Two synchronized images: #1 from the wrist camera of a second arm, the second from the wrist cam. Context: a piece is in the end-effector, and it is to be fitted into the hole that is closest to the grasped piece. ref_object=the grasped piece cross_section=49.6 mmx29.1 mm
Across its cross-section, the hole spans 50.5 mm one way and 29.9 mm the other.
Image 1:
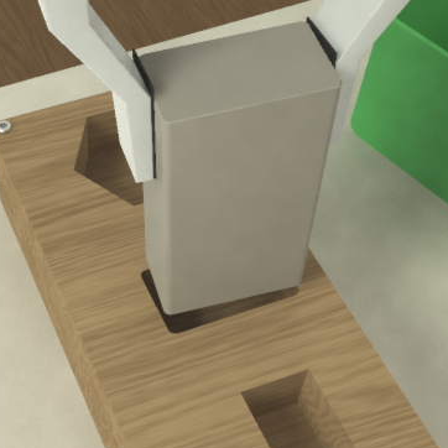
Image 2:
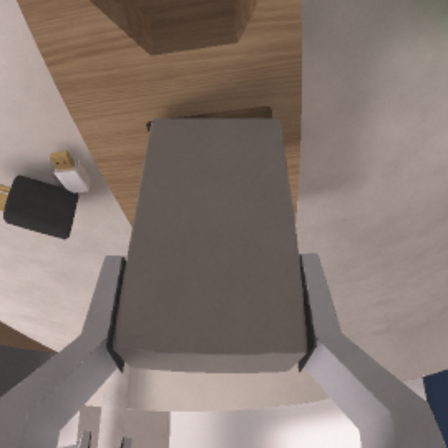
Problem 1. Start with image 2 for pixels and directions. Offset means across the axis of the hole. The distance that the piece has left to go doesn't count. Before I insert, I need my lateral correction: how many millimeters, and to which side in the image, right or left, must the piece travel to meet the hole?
1.2 mm, left
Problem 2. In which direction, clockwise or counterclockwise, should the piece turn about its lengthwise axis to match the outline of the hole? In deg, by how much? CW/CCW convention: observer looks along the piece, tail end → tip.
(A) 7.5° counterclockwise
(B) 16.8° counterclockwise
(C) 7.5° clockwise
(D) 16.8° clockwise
A
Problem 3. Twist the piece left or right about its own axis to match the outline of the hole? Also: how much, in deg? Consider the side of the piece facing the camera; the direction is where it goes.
Left, 7.5°
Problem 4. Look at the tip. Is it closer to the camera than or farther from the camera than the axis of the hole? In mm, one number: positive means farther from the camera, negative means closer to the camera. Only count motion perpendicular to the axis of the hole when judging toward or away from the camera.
-2.0
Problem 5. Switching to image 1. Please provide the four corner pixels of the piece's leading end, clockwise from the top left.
(144, 253), (275, 224), (303, 284), (165, 316)
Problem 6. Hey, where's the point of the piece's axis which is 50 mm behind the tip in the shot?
(230, 166)
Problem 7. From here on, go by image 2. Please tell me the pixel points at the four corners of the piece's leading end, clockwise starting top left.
(150, 117), (280, 117), (273, 167), (158, 166)
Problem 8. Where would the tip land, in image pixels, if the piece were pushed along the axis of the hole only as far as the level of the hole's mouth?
(215, 135)
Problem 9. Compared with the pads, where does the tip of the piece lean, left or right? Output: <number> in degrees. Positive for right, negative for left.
+1.7
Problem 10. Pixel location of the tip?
(215, 144)
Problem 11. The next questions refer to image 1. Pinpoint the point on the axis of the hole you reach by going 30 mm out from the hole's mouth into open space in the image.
(228, 226)
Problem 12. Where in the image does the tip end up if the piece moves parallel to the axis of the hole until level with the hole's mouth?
(220, 277)
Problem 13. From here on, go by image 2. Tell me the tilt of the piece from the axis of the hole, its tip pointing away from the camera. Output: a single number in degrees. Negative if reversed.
+1.2
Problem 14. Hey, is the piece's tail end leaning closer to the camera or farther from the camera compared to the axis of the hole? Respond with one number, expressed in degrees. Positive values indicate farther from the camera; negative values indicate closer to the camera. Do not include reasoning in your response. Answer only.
-1.2
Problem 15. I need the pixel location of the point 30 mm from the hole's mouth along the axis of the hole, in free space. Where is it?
(215, 199)
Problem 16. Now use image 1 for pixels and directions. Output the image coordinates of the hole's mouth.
(219, 282)
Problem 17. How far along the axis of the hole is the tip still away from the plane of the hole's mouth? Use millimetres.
4.8 mm
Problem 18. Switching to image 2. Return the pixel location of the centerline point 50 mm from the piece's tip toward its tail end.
(213, 256)
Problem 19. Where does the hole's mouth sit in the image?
(212, 139)
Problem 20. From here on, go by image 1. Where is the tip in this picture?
(222, 269)
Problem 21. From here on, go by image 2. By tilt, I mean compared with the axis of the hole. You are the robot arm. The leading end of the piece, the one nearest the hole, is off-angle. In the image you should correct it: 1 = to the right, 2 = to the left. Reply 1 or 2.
2
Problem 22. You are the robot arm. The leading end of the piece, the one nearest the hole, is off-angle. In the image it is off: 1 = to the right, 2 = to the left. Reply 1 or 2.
1
